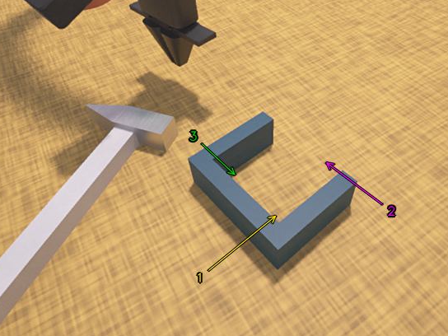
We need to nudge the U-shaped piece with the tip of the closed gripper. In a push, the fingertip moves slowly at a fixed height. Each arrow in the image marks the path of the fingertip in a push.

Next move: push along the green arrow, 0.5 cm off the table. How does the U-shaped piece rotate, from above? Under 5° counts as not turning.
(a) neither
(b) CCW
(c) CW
a
